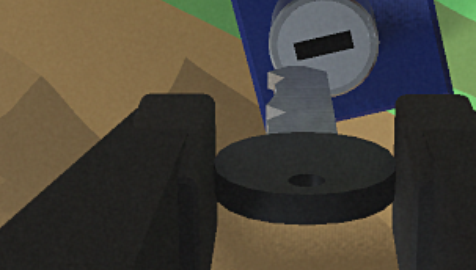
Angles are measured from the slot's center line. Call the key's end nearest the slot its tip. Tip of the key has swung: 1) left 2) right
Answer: 1
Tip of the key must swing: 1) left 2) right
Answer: 2
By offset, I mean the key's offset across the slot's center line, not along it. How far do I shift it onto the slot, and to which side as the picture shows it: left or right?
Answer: 4.2 mm to the right
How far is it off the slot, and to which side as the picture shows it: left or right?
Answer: 4.2 mm to the left
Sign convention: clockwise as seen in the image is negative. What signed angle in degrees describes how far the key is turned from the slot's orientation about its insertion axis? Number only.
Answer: -14
